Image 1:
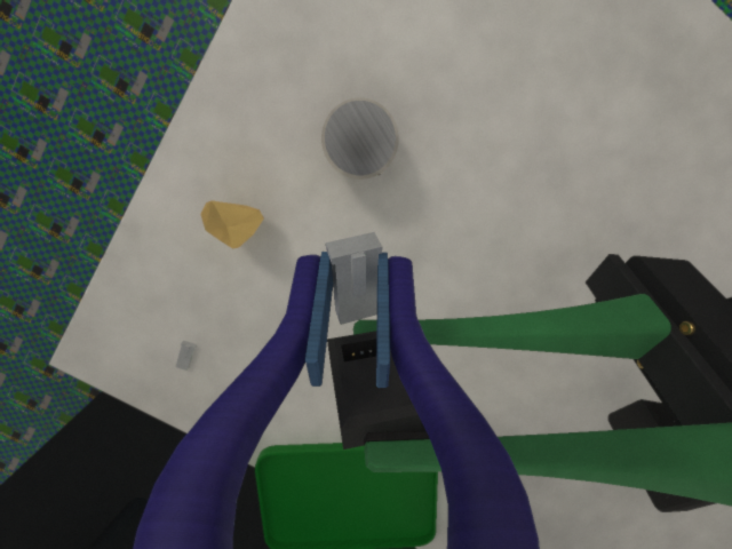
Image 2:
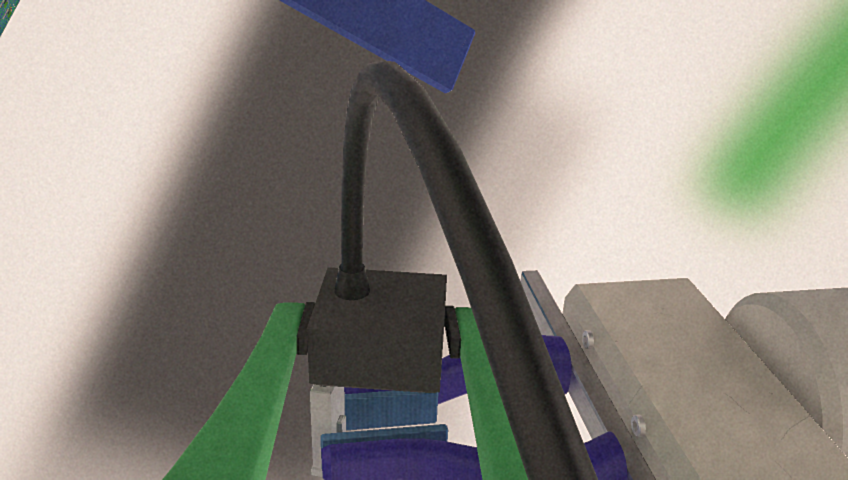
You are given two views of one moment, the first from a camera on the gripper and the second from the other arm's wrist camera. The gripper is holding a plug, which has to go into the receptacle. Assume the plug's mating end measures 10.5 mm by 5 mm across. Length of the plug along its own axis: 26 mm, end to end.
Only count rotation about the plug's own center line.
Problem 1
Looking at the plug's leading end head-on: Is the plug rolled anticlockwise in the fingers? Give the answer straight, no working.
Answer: No
